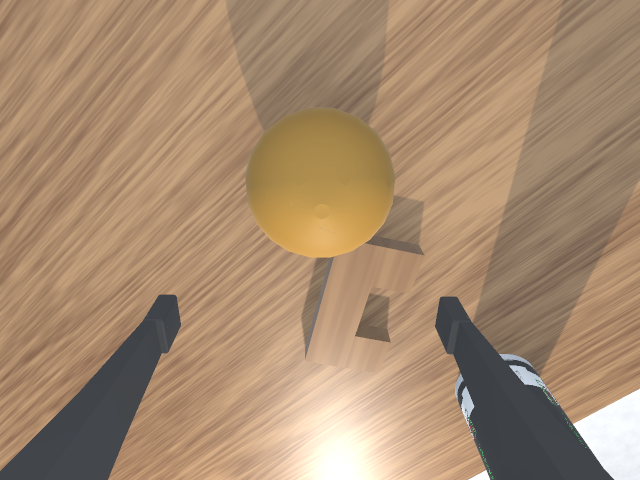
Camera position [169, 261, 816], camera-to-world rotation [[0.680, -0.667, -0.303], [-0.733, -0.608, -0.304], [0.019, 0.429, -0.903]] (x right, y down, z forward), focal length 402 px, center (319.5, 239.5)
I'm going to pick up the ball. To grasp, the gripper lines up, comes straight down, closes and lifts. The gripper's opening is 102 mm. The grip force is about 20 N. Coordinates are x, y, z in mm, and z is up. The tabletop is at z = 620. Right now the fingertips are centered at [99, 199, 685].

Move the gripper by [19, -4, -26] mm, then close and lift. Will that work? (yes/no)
no

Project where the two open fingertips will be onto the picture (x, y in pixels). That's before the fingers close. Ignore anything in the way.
[230, 254] and [459, 256]

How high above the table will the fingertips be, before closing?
38 mm
